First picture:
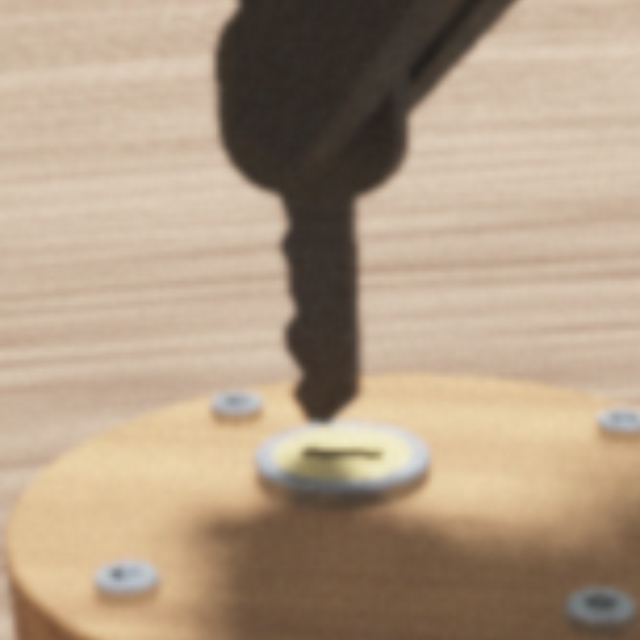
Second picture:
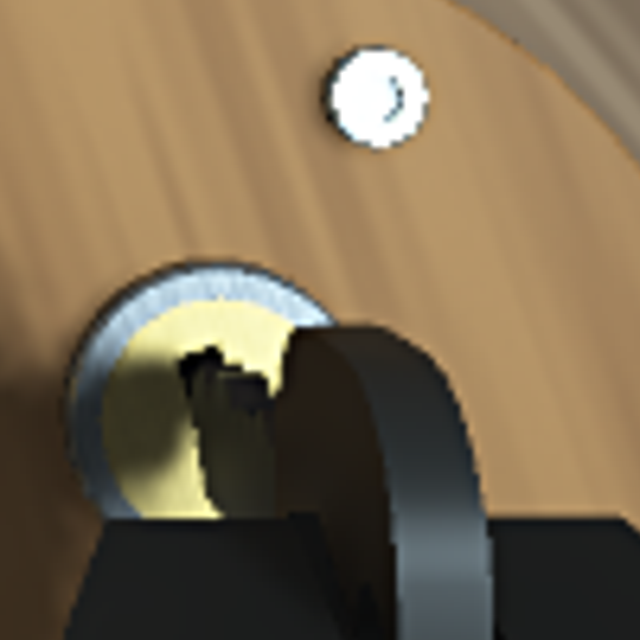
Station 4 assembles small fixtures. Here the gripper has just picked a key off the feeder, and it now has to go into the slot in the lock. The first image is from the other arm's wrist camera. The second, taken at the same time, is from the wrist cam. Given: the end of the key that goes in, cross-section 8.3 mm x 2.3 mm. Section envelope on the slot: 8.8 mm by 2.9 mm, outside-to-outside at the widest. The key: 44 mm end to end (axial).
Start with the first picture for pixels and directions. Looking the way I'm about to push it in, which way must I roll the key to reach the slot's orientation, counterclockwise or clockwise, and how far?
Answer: Counterclockwise, 18.4°.

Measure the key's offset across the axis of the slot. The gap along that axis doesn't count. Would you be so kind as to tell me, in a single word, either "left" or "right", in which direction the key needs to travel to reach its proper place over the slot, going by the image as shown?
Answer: right
